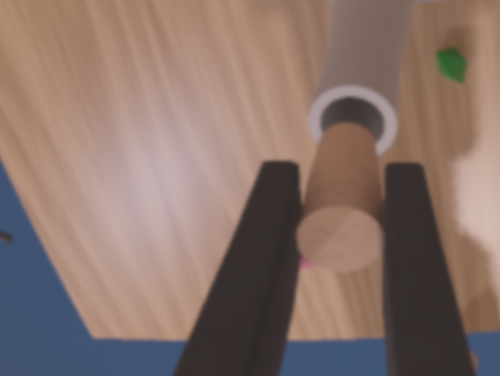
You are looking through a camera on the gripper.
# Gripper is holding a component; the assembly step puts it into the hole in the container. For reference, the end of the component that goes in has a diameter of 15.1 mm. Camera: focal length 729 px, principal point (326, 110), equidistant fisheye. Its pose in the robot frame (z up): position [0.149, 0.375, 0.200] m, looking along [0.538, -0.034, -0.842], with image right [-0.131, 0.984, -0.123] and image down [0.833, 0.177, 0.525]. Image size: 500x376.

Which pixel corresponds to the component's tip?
(347, 147)
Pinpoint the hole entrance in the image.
(352, 124)
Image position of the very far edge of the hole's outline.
(347, 151)
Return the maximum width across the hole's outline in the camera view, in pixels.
66 px
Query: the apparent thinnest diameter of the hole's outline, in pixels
55 px
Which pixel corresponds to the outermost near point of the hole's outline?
(357, 96)
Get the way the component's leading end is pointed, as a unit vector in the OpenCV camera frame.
[0.07, -0.52, 0.85]
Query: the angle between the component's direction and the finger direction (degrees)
0°
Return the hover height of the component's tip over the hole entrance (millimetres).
14.7 mm
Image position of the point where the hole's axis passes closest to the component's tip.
(346, 161)
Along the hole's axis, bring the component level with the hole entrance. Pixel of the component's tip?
(353, 111)
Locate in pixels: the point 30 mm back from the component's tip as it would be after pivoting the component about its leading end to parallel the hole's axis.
(330, 240)
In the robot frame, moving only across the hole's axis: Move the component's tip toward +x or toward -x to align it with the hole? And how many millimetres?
+x, 3.6 mm
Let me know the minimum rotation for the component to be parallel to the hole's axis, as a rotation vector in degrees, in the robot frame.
[3, 1, 0]
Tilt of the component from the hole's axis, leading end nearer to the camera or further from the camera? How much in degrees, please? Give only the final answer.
further, 1°
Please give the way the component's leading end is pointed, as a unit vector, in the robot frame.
[0.01, -0.06, -1.00]
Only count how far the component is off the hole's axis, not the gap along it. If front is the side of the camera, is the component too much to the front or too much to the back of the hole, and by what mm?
Too much to the front, 3.6 mm.
